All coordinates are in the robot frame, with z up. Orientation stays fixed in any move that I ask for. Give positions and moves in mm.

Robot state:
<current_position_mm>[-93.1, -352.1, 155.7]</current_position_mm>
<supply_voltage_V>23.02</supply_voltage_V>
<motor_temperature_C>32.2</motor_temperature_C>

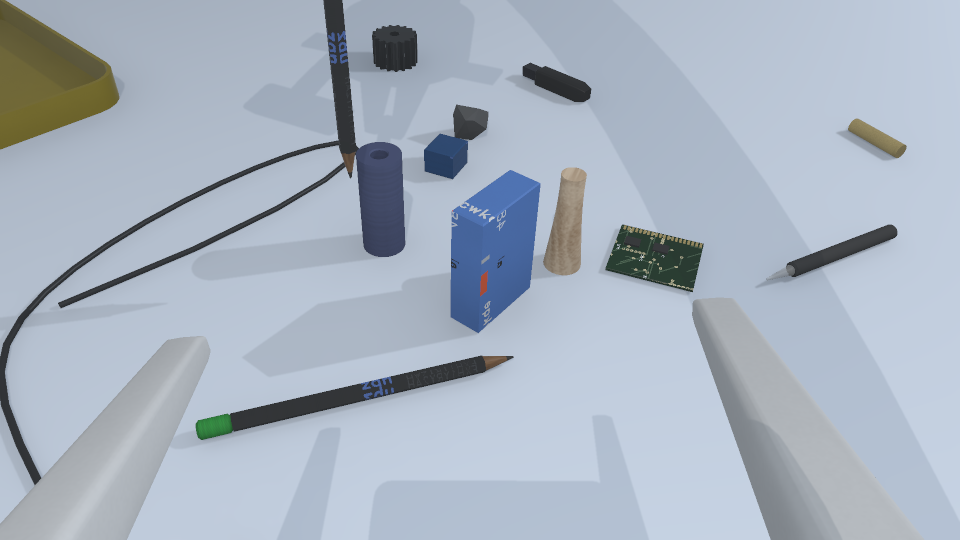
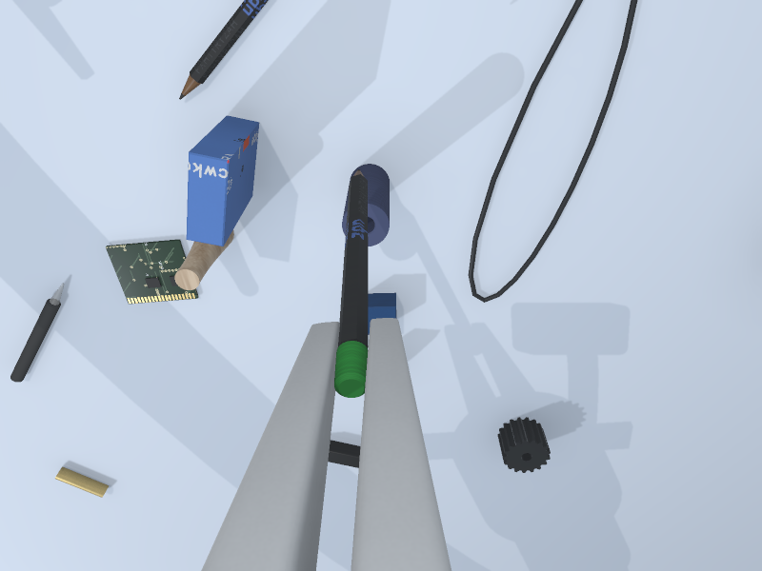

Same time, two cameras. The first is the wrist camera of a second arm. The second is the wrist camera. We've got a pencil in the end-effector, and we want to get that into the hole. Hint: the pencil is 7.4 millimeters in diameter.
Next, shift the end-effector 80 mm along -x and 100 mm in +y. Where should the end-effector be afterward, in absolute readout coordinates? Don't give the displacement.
[-173.1, -252.1, 155.7]
